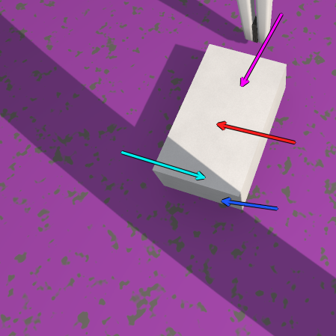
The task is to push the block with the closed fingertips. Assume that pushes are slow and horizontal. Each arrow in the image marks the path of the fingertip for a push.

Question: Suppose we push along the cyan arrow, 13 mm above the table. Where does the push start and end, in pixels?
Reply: From (122, 152) to (203, 177)

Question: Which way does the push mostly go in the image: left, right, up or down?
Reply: right

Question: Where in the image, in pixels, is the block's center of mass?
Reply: (225, 124)

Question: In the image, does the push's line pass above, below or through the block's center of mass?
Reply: Below it

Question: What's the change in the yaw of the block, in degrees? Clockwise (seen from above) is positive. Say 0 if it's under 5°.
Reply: -28
